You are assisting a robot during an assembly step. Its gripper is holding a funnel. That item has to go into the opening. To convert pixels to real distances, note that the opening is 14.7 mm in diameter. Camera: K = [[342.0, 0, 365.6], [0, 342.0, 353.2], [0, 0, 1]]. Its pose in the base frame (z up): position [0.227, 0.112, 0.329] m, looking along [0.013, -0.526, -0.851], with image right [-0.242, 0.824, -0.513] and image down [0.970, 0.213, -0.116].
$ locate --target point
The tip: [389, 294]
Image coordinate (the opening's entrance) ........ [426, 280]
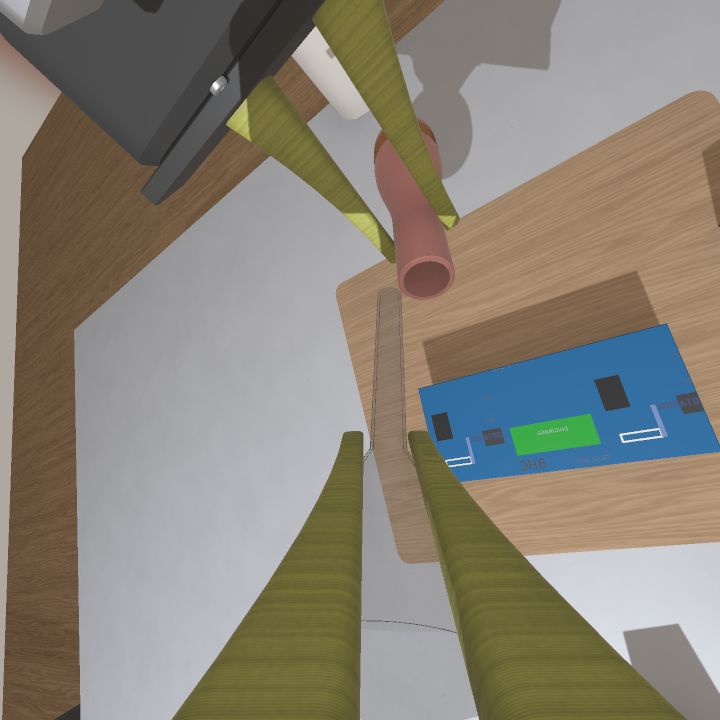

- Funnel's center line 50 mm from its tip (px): [388, 455]
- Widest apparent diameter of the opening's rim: 47 px
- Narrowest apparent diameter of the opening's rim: 35 px
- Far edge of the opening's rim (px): [427, 296]
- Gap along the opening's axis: 3.7 mm
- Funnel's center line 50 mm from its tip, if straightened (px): [399, 444]
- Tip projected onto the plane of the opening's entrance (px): [388, 286]
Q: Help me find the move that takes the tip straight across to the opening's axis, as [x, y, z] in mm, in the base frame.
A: [-4.5, 10.5, -4.2]
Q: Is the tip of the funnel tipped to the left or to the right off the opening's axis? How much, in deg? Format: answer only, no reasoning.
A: Right, 4°
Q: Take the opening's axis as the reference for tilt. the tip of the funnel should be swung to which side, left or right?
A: left
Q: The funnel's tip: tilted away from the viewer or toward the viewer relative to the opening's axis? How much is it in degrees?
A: Toward, 11°
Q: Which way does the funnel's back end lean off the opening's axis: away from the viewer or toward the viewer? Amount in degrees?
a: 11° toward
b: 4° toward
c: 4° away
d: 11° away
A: d
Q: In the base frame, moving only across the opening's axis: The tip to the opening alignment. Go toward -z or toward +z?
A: -z
